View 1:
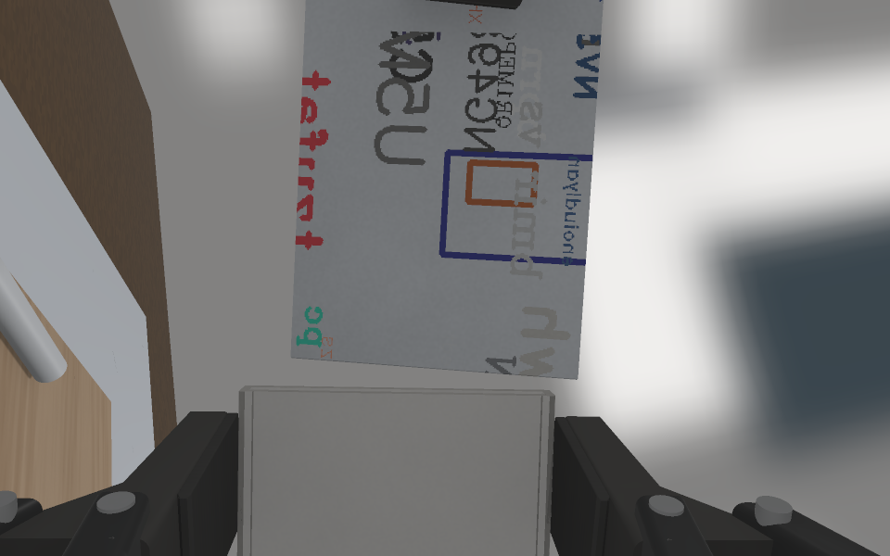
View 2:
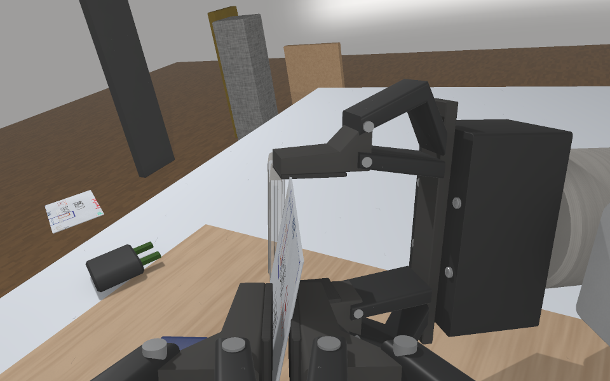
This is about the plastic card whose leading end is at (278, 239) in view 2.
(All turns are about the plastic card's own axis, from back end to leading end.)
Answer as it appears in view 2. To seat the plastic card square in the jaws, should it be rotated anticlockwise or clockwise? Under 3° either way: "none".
anticlockwise
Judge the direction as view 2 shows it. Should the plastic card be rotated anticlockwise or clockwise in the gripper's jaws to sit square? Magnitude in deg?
anticlockwise, 10°
